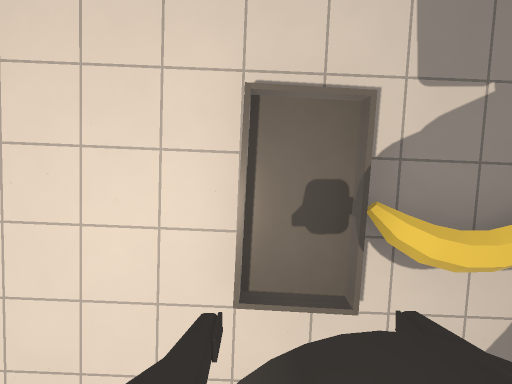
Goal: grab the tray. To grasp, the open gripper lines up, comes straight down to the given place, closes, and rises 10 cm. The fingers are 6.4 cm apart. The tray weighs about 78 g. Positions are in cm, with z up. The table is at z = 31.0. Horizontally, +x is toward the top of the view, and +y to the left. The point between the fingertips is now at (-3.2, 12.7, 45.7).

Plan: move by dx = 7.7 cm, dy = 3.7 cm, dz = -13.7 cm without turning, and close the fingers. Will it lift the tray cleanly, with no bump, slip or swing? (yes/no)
yes

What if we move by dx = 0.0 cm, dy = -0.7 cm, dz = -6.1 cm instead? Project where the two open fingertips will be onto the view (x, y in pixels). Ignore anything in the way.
(246, 271) and (366, 270)

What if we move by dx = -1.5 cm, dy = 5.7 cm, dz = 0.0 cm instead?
(70, 360) and (241, 358)

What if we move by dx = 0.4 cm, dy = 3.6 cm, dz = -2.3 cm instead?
(145, 288) and (293, 286)
